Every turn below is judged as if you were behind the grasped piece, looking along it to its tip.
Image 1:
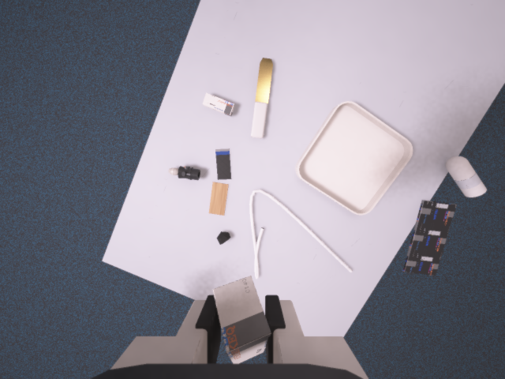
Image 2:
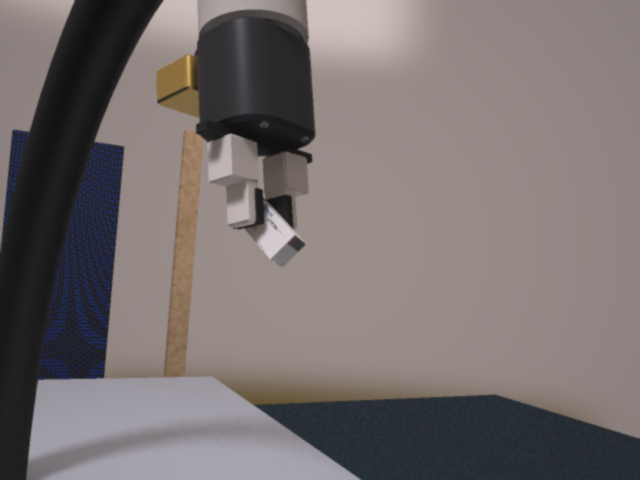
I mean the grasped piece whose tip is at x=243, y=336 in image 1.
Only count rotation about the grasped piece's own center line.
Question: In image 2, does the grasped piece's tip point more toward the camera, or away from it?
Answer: Toward
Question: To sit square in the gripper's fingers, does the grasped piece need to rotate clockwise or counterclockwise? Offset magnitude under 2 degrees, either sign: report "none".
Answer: Clockwise
